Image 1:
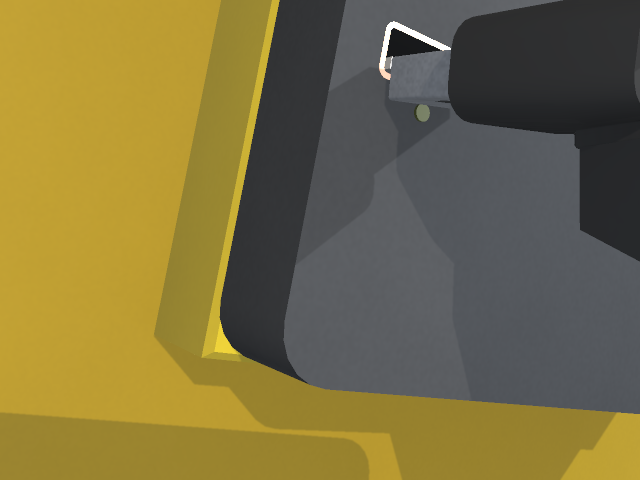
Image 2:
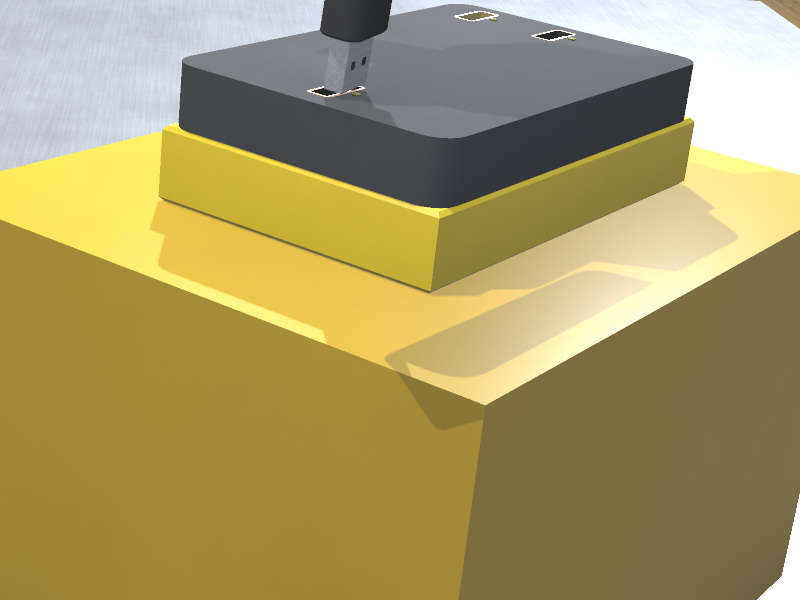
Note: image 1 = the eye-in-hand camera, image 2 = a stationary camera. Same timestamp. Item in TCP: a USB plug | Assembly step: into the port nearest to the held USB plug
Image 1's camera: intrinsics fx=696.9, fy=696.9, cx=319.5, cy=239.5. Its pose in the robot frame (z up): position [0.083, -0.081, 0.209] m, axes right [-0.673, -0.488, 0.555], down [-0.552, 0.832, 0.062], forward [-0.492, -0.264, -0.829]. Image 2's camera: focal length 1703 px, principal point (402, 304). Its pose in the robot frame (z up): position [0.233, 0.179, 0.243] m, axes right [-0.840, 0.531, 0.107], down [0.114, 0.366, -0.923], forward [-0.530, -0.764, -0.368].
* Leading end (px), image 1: (431, 85)
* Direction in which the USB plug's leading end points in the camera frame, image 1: [-0.54, -0.13, 0.83]

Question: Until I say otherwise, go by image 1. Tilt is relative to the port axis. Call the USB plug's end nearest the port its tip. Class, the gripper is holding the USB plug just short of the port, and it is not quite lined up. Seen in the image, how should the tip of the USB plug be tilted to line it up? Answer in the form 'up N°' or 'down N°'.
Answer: down 4°

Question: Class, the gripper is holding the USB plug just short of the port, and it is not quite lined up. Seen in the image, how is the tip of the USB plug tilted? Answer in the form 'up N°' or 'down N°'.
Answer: up 4°
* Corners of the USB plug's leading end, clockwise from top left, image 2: (322, 89), (347, 77), (366, 83), (341, 94)

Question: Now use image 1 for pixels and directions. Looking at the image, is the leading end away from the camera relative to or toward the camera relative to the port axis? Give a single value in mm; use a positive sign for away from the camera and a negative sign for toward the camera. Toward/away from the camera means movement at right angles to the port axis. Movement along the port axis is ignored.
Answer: -1.4

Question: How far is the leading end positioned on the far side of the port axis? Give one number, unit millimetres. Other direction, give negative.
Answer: -1.4

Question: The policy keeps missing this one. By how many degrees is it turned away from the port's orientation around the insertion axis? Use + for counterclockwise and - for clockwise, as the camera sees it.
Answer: 11°

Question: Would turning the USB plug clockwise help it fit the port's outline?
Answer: Yes.
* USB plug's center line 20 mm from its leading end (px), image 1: (586, 73)
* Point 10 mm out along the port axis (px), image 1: (497, 53)
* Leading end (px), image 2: (344, 86)

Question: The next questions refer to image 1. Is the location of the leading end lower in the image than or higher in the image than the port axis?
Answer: Lower

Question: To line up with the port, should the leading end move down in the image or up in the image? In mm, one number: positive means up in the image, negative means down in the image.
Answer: +2.0
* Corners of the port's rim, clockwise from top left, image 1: (391, 26), (471, 64), (463, 104), (383, 71)
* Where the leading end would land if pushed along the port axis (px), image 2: (344, 92)

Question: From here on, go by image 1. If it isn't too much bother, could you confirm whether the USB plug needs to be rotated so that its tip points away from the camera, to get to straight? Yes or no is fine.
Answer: No

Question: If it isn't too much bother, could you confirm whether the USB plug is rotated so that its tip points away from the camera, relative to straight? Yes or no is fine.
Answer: Yes
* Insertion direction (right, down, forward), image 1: [-0.56, -0.06, 0.83]
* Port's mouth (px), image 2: (336, 89)
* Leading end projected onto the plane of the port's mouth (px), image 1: (423, 86)
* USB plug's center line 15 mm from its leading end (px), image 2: (355, 17)
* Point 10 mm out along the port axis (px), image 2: (340, 43)
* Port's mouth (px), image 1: (429, 67)
